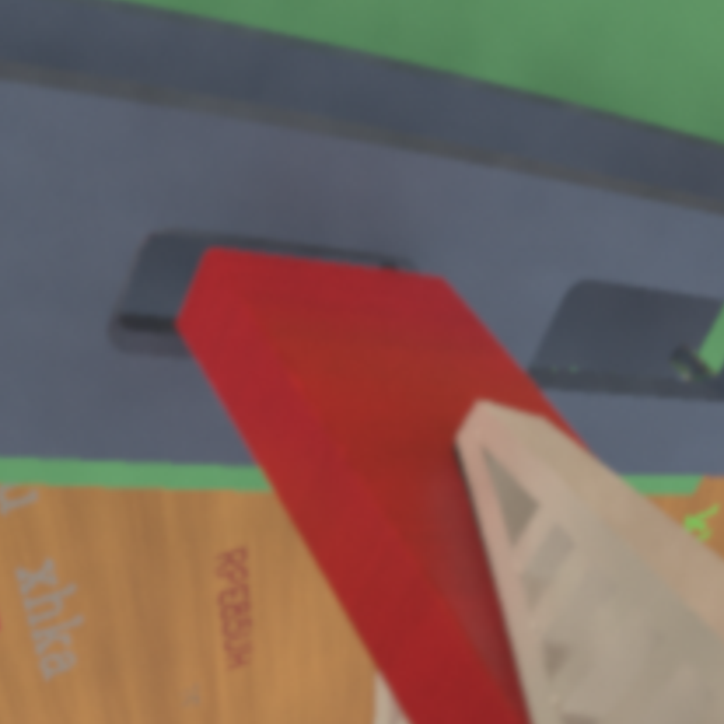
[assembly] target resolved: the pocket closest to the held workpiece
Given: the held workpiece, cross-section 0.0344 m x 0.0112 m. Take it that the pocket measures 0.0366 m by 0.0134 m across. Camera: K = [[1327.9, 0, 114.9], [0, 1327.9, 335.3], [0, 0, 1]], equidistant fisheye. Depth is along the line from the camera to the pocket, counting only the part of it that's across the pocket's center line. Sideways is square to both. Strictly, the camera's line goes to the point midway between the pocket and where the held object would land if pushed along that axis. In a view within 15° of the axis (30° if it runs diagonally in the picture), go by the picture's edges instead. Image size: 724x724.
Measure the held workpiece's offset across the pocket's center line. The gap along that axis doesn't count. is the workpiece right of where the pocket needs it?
yes
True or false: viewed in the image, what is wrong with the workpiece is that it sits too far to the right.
True
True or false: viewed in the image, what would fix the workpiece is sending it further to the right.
False
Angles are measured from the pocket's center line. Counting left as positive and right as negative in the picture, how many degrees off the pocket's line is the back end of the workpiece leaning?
2°
